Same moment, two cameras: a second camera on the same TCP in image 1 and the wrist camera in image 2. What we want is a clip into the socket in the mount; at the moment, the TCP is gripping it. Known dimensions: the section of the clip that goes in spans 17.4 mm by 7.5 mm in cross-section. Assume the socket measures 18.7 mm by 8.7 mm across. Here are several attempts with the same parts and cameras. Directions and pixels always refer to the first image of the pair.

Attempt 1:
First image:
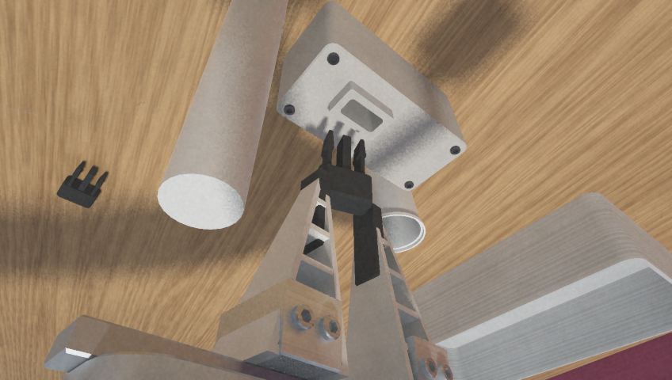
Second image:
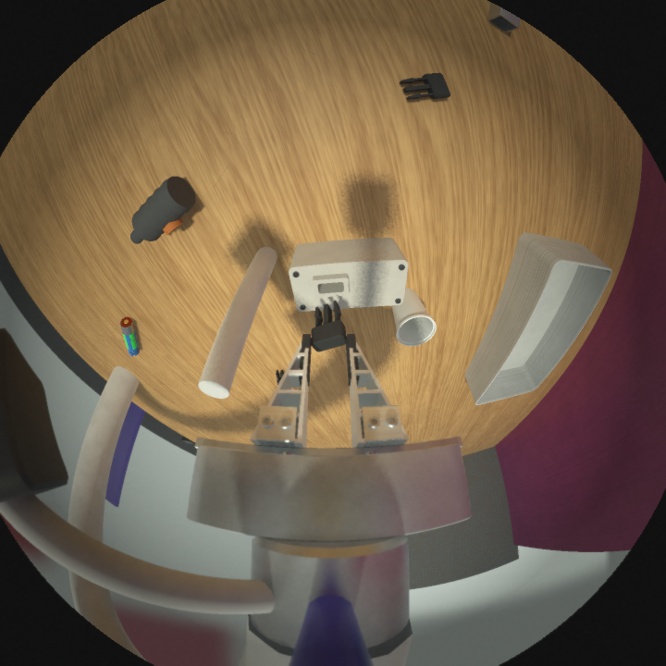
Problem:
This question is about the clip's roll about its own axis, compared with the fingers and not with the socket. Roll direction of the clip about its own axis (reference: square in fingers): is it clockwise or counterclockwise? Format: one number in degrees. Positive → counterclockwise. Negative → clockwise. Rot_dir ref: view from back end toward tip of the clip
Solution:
24
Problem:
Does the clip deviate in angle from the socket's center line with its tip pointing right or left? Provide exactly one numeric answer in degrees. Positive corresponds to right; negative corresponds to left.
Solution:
3
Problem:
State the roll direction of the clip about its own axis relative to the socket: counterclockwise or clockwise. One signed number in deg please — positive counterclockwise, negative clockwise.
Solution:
19
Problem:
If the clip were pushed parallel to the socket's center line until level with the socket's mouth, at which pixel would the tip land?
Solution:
(343, 125)

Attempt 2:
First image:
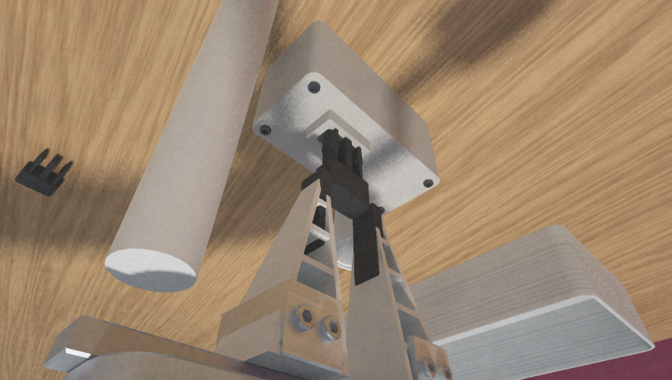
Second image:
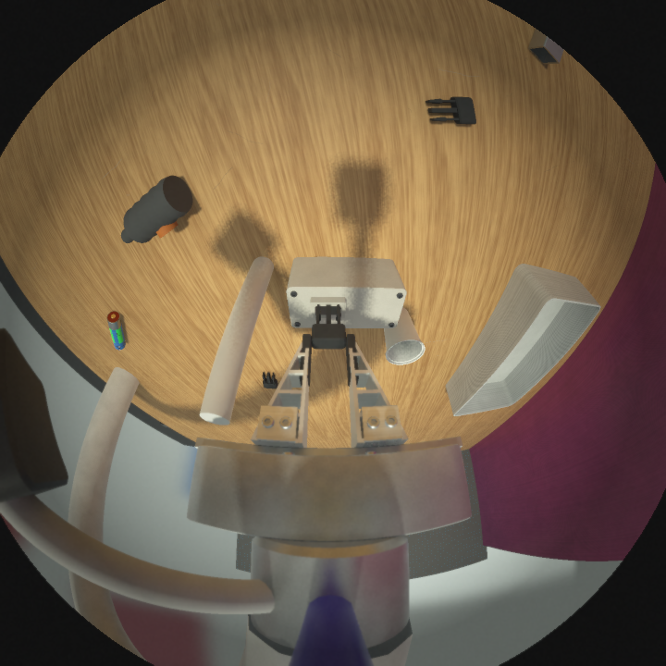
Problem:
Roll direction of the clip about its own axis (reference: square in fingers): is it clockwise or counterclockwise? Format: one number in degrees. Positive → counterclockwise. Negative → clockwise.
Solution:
0
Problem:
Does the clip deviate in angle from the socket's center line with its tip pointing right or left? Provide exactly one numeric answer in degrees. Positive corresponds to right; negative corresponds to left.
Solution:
0
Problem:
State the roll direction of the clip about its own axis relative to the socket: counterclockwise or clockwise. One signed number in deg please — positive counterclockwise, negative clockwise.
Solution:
0
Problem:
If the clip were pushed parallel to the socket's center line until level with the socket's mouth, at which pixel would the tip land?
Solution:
(342, 142)

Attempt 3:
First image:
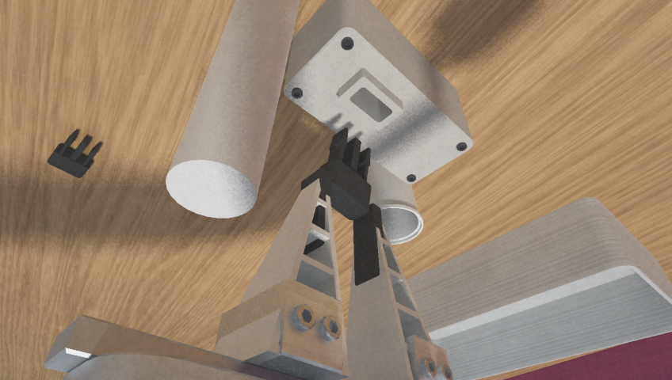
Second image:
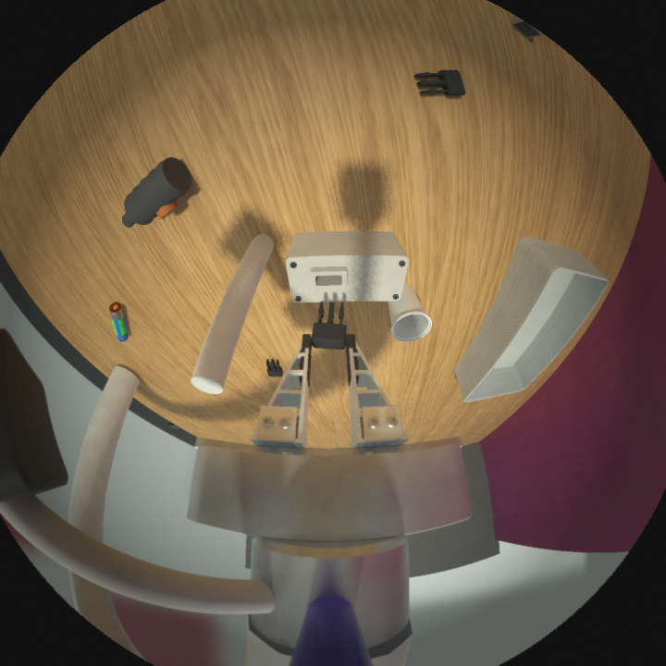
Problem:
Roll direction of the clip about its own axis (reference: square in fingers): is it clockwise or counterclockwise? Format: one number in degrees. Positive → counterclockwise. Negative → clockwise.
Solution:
0
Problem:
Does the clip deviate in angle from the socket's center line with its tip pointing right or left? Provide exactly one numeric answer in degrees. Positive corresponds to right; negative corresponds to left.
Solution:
8
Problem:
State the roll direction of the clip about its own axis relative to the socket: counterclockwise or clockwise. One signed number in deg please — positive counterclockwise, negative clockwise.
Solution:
-2
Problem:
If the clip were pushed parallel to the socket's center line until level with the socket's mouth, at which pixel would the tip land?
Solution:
(352, 125)

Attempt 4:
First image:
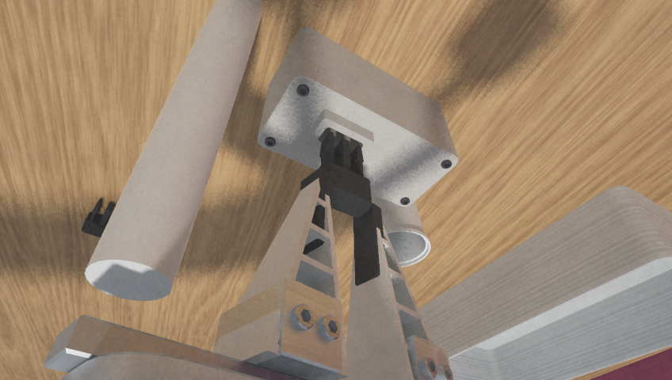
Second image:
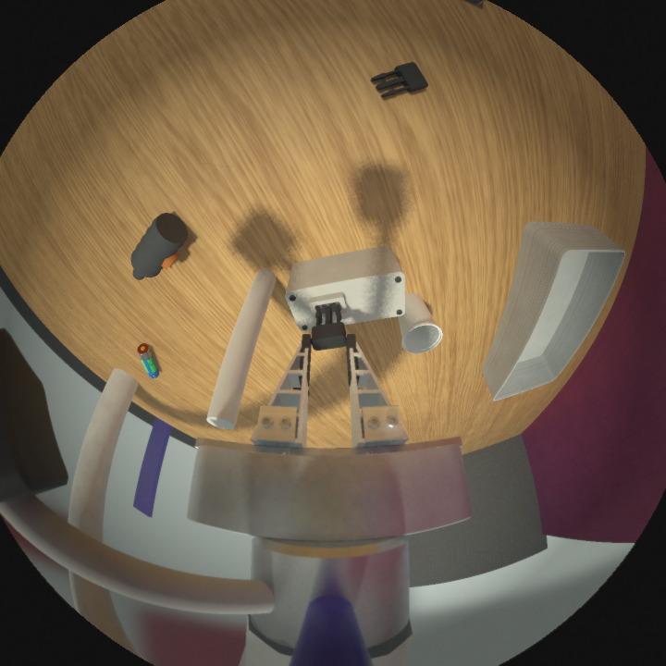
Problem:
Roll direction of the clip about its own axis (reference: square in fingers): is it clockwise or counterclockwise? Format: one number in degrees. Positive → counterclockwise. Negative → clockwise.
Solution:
13
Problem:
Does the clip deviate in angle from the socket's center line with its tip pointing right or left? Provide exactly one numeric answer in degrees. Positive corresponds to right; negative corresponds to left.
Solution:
0
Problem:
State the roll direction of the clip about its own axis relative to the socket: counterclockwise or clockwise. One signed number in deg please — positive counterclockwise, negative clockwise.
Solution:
0
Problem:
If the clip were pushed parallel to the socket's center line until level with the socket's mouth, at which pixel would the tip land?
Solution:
(341, 142)

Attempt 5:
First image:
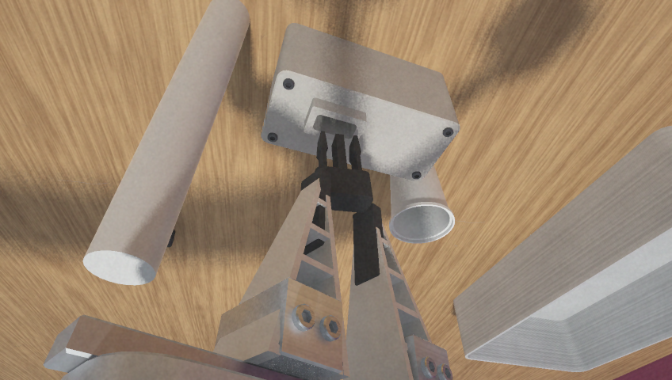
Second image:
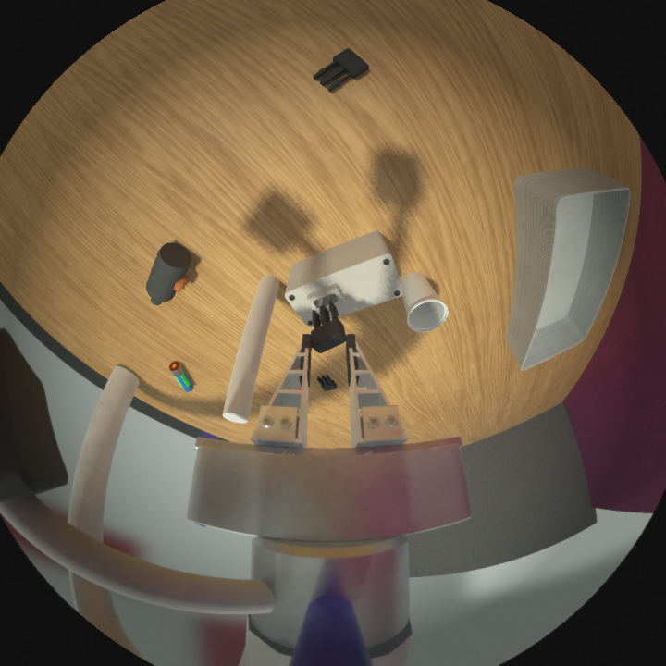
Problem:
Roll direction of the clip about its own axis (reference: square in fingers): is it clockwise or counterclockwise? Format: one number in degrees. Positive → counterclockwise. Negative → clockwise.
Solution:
31
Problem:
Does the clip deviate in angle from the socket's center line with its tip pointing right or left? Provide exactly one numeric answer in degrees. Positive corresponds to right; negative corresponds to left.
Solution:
-4
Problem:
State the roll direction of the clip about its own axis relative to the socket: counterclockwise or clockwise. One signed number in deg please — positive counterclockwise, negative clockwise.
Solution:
6
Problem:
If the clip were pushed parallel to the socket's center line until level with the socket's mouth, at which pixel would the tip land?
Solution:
(337, 122)
